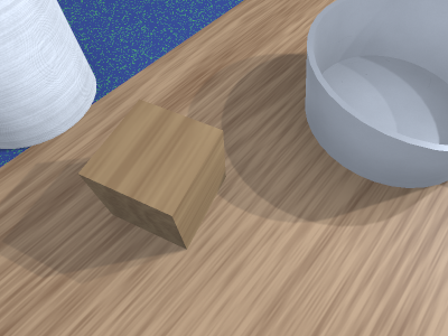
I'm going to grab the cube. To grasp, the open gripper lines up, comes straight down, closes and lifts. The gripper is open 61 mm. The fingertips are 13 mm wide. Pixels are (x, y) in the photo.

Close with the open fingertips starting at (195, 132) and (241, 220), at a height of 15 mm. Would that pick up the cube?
No.
